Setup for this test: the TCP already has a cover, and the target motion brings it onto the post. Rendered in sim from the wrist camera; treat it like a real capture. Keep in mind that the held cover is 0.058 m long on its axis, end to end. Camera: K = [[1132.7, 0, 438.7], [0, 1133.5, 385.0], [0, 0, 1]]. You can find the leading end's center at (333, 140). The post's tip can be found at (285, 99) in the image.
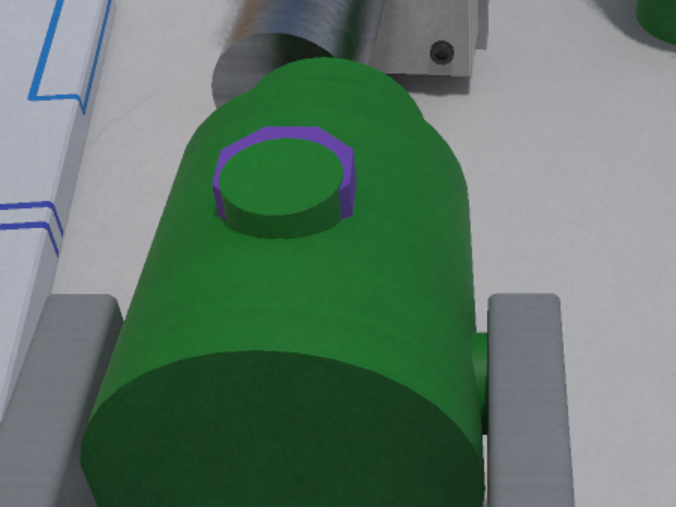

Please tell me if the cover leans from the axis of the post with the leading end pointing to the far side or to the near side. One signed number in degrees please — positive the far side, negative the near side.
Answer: 2
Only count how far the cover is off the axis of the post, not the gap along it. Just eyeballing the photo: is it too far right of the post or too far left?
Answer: It's too far right.
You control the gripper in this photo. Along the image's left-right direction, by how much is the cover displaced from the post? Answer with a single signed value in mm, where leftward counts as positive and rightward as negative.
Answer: -7.8 mm
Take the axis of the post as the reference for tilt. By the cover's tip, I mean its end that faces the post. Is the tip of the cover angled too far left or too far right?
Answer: Too far left
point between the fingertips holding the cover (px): (310, 339)
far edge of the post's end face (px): (270, 155)
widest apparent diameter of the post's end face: 151 px
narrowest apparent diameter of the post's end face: 120 px
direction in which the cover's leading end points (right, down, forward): [0.02, -0.74, 0.67]
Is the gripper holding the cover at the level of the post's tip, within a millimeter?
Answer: no
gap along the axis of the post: 8.4 mm
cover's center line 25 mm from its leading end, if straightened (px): (300, 267)
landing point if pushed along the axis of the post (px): (342, 104)
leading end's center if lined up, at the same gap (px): (273, 135)
